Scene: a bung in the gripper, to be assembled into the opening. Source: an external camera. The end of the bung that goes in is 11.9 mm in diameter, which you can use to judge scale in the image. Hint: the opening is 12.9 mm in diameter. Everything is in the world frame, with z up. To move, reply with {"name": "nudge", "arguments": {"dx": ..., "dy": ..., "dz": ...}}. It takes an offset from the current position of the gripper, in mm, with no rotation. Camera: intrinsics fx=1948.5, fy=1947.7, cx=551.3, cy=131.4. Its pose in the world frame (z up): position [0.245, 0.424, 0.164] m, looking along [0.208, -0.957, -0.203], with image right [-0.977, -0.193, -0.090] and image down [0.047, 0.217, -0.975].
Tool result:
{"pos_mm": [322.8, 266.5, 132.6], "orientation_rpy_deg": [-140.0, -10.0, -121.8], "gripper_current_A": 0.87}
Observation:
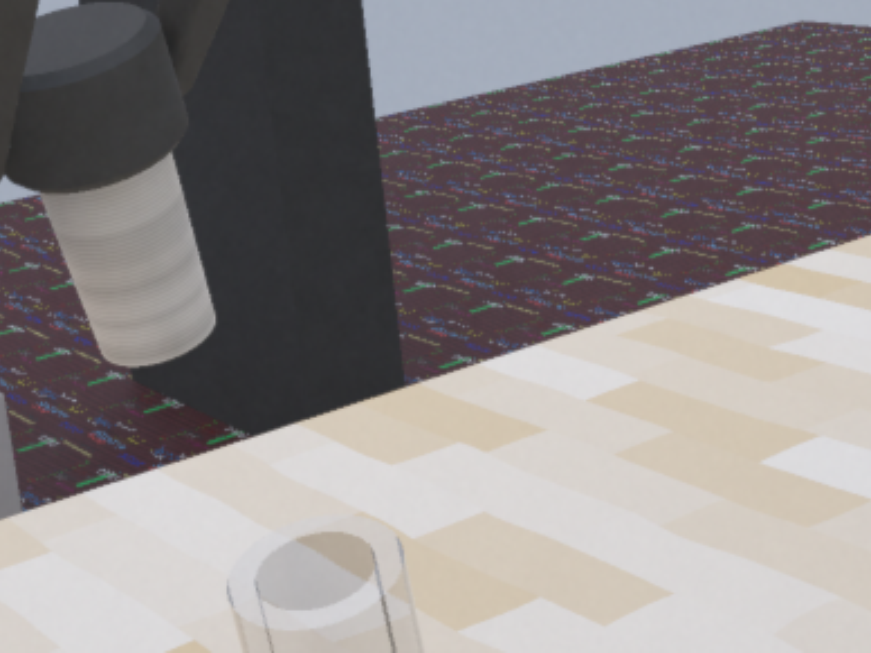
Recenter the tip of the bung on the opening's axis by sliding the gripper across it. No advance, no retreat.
{"name": "nudge", "arguments": {"dx": -5.6, "dy": -9.5, "dz": 2.4}}
